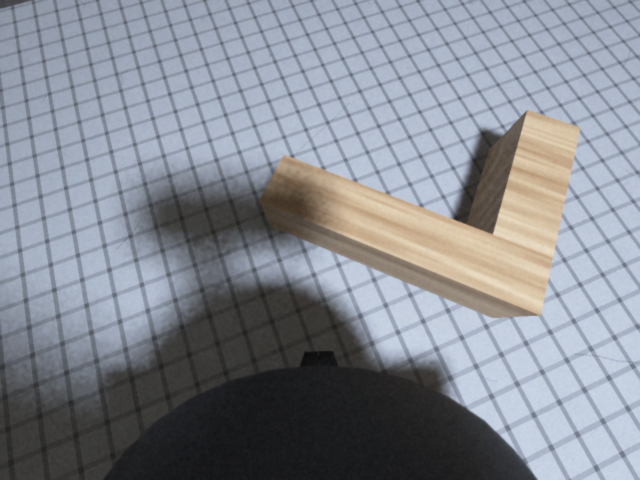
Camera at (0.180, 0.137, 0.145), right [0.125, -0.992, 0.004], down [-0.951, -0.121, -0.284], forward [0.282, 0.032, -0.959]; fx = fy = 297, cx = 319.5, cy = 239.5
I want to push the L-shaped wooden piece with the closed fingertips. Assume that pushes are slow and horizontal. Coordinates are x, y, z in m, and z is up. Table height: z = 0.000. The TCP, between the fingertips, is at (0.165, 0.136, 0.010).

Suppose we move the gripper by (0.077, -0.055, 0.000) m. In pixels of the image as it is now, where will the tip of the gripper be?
(449, 210)

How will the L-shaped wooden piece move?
It slides along with almost no turn.

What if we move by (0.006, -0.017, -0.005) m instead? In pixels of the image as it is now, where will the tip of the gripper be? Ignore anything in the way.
(359, 353)
